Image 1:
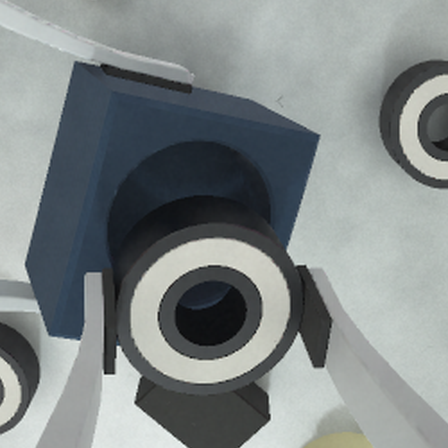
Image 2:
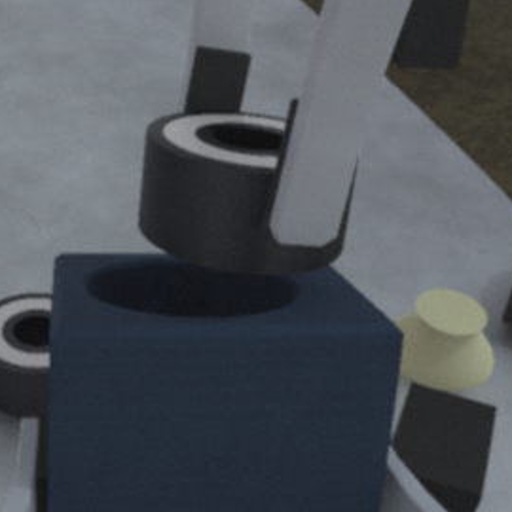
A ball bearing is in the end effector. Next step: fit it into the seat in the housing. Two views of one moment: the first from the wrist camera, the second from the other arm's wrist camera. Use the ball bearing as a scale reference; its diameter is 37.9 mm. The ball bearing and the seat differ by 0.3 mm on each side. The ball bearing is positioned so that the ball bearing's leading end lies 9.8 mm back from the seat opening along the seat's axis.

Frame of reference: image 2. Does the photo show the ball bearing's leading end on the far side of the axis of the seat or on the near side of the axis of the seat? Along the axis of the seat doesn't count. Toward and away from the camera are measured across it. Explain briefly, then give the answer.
Image 2: leading end at [240, 231], seat at [192, 284]
Image 1: leading end at [199, 278], seat at [192, 225]
Let g be the gap along the axis, d the offset away from image 2's camera, and s the offset to the right in image 2
s ≈ 8.5 mm
In image 2 it looks 10.0 mm out along the axis: 0.96 g + 0.26 d - 0.01 s = 10.0
In image 1 it looks 9.4 mm out along the axis: 0.45 g + 0.82 d + 0.36 s = 9.4
Solving: g = 9.9 mm, d = 2.3 mm
Answer: Far side

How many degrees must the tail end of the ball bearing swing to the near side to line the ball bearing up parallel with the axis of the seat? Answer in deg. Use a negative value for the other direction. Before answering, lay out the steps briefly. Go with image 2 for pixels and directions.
If it were straight, the ball bearing would be seen about 78° from end-on
It's seen about 69° from end-on
Its tail end leans 78 - 69 = 9° to the near side, so its leading end points to the far side
Answer: -9

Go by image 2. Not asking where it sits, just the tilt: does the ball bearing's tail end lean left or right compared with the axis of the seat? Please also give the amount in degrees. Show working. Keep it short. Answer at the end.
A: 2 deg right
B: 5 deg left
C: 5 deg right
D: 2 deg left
Leading end at [240, 231]
10 mm back along its center line: [247, 178]
If it were straight, that would be at [243, 176]
The difference has a component of 4.4 px right
At about 5.55 px/mm, that's 4.4 / 5.55 = 0.8 mm
Its tail end leans asin(0.8 / 10) = 5° that way, so its leading end points left
Answer: C

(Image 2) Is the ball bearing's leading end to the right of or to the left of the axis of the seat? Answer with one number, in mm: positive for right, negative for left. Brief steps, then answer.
Leading end at [240, 231], seat at [192, 284]
Gap along the axis ≈ 9.8 mm
Pushed straight in, it lands at [238, 283]
Its miss has a component of 46.0 px right
Scale that way ≈ 5.44 px/mm
Offset = 46.0 / 5.44 = 8.5 mm
Answer: 8.5

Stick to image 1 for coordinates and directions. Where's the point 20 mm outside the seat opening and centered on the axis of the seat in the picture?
[222, 257]

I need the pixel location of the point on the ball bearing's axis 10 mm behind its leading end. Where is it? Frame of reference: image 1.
[205, 298]

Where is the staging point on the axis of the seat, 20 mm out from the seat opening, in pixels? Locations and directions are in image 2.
[196, 175]

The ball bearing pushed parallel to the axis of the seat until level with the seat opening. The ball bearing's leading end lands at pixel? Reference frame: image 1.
[185, 262]

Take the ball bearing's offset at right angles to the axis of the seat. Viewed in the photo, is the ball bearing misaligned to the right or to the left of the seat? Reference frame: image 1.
Left

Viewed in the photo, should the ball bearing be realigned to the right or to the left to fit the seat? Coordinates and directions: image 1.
Right
